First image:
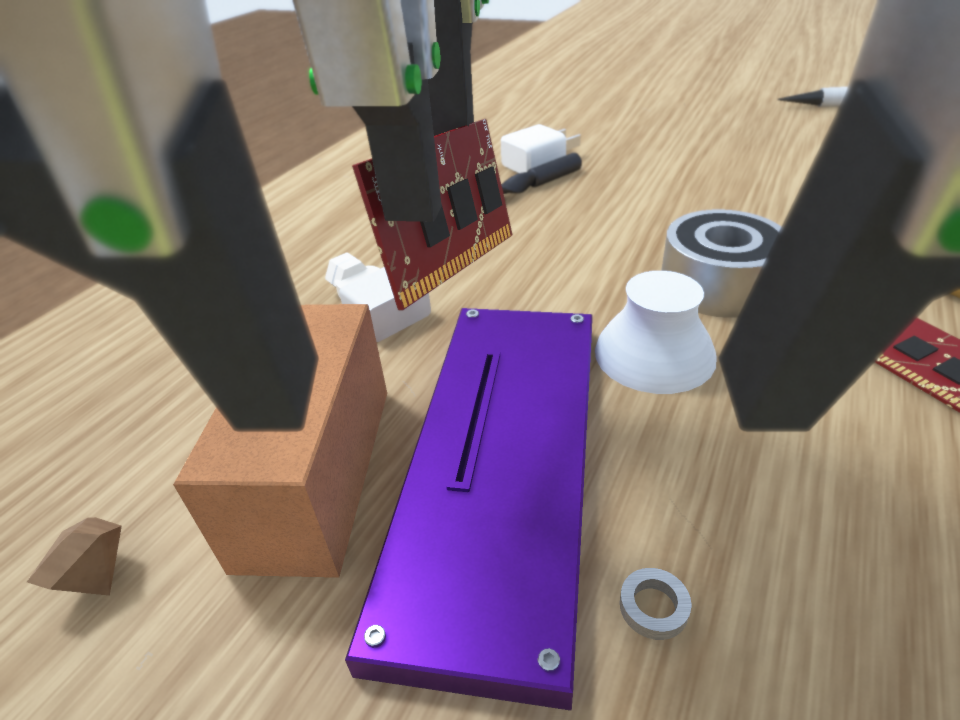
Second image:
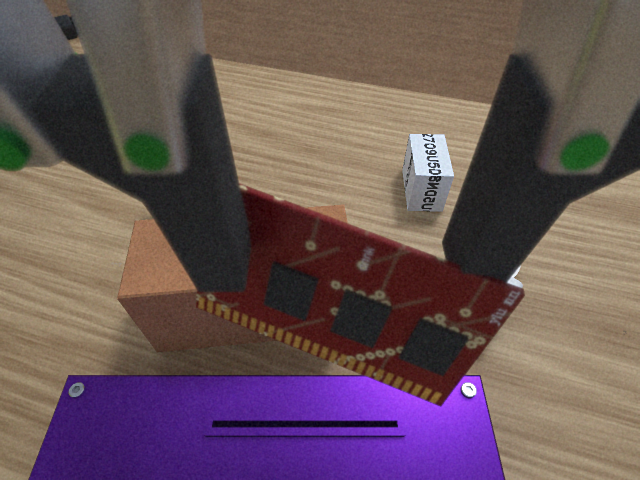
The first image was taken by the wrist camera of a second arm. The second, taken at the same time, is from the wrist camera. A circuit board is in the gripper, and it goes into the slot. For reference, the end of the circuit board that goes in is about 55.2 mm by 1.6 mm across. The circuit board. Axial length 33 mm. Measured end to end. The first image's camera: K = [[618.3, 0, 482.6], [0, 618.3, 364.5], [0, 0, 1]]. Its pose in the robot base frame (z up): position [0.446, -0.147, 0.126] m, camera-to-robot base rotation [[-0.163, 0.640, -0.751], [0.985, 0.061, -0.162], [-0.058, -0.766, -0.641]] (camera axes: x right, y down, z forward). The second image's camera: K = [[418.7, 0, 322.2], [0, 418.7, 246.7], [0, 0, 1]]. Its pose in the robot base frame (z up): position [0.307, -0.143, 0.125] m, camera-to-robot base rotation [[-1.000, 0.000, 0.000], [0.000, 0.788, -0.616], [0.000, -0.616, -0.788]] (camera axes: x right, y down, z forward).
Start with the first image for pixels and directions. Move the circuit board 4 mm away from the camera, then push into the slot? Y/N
No. That move goes the wrong way. Tilt the circuit board's back end 9.5 deg right and 16.1 deg toward the camera, pivoting on its lower end. Twist it 18.6 deg counterclockwise, as seen from its back end. Shift the circuit board 4 mm toward the camera. Then push it straight in.
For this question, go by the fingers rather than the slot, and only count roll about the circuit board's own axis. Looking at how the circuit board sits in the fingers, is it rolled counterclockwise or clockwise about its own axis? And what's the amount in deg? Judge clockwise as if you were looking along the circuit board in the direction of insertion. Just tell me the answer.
Clockwise, 17.1 deg
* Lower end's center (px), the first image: (462, 268)
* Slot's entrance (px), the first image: (476, 411)
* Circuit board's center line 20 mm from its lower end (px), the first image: (442, 192)
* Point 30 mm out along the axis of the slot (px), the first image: (469, 333)
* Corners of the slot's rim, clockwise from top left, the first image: (487, 354), (493, 355), (462, 481), (455, 480)
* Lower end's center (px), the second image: (315, 353)
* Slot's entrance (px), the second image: (305, 424)
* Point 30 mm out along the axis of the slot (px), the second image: (300, 389)
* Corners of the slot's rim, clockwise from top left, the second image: (213, 420), (396, 420), (397, 427), (212, 427)
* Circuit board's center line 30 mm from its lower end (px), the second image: (354, 245)
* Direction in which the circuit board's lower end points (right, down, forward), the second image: [-0.23, 0.76, 0.61]
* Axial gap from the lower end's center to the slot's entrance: 48 mm
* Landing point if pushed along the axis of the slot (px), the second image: (317, 419)
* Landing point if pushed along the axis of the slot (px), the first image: (474, 402)
